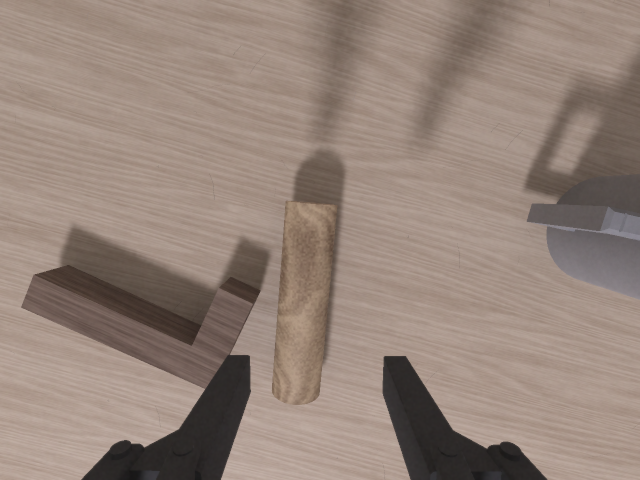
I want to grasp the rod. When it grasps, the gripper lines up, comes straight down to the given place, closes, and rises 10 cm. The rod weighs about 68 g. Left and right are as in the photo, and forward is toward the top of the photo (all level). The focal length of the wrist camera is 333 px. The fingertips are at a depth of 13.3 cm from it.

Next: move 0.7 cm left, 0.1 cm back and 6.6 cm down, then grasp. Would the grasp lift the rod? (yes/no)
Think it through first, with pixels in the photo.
Open fingertips: (260, 316) and (349, 317)
Their height above the table: 4.2 cm
Way in: clear.
Between the pads: nothing. They close 0.8 cm short of it.
Answer: no

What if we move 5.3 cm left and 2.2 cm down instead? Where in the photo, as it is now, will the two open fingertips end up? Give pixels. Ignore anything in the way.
(146, 349) and (260, 349)

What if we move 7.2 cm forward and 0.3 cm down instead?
(246, 191) and (386, 192)

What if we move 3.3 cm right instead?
(333, 374) and (465, 374)

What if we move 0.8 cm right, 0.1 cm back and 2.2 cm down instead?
(277, 350) and (390, 351)
